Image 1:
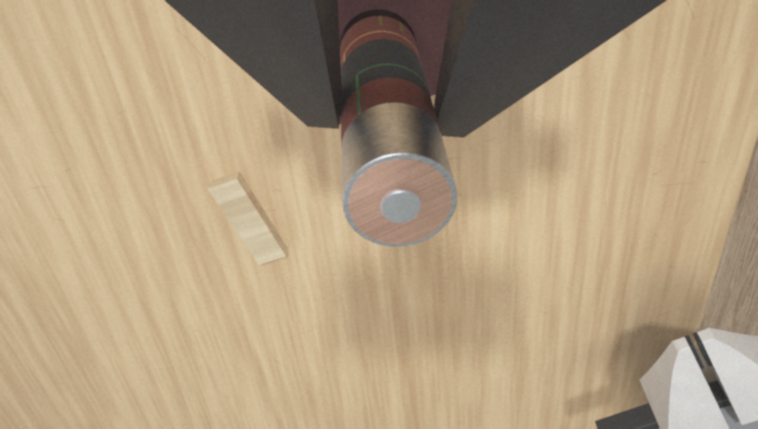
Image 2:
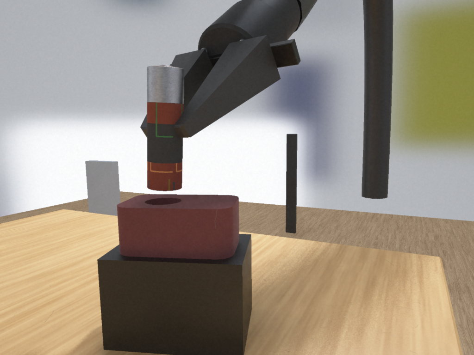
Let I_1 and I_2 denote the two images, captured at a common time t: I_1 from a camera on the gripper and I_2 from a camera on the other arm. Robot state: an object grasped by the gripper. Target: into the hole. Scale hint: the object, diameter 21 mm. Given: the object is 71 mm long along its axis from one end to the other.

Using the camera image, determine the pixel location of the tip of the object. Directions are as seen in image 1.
(378, 53)
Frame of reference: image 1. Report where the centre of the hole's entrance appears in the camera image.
(378, 48)
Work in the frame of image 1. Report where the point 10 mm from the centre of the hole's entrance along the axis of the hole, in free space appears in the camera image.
(377, 61)
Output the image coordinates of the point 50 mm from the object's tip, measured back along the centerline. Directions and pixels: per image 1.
(392, 147)
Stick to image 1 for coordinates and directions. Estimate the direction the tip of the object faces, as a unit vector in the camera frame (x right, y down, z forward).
[-0.06, -0.60, 0.80]
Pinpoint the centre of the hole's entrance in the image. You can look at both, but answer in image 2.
(163, 201)
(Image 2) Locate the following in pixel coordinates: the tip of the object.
(164, 187)
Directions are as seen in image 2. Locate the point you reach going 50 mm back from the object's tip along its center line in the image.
(165, 103)
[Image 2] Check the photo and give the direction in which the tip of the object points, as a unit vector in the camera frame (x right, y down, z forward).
[-0.05, 0.98, 0.19]
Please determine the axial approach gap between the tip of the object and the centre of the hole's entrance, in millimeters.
8.0 mm
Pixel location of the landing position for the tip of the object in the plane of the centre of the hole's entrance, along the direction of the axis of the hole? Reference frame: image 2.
(165, 200)
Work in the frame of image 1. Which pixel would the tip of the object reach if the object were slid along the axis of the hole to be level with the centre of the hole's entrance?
(378, 42)
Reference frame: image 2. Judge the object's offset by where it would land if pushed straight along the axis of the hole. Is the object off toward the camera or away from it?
away
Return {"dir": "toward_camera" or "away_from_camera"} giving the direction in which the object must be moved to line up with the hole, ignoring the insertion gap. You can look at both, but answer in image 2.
{"dir": "toward_camera"}
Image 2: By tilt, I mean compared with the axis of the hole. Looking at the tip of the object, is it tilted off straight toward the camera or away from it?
Away
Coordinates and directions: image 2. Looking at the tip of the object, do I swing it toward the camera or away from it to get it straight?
Toward
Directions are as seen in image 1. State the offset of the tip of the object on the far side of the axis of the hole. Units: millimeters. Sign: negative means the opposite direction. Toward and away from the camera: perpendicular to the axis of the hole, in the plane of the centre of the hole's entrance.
-1.5
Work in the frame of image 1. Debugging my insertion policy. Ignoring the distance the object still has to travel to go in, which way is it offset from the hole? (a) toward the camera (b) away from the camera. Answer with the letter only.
a
